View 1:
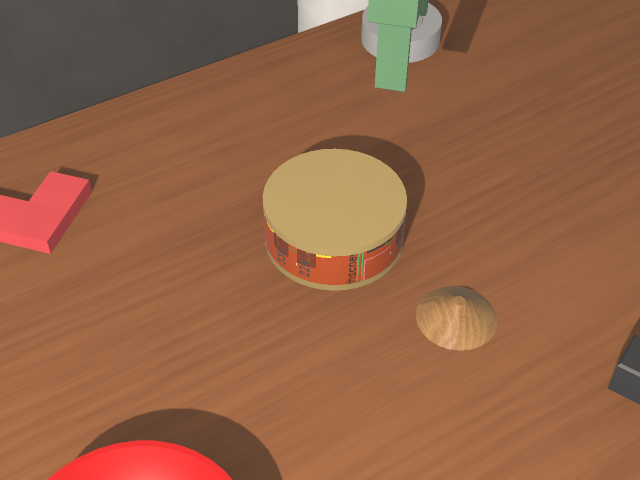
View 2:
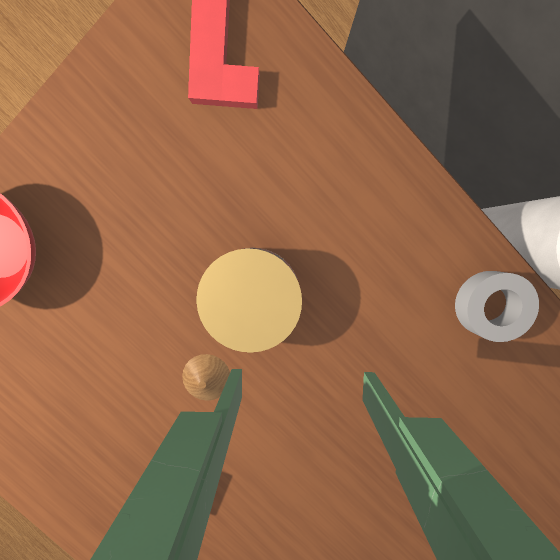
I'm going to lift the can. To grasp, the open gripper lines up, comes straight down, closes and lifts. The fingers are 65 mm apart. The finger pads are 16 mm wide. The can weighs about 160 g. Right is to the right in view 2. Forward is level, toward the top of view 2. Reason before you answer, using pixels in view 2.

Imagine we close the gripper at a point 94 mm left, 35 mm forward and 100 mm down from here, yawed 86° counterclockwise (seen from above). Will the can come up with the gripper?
Open fingertips: (185, 326) and (188, 252)
Their height above the table: 18 mm
Way in: clear.
Between the pads: nothing. They close 5 mm to the side of it.
Answer: No.
